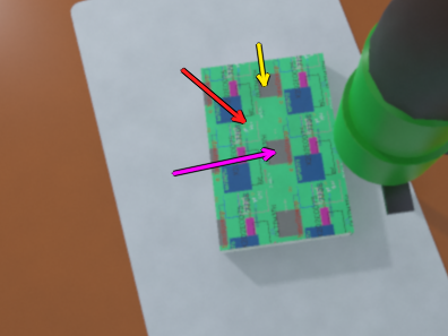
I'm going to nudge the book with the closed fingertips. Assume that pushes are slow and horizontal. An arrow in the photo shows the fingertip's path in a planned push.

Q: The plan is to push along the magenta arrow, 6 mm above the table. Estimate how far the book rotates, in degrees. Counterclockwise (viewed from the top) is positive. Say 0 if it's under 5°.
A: 0
